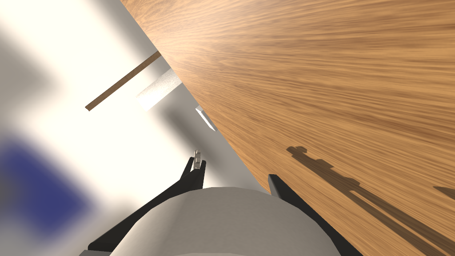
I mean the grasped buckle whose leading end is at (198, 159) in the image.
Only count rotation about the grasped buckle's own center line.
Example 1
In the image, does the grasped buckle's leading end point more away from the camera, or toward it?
Toward
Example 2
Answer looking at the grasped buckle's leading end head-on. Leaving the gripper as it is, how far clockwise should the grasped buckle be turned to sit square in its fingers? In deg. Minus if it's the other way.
13
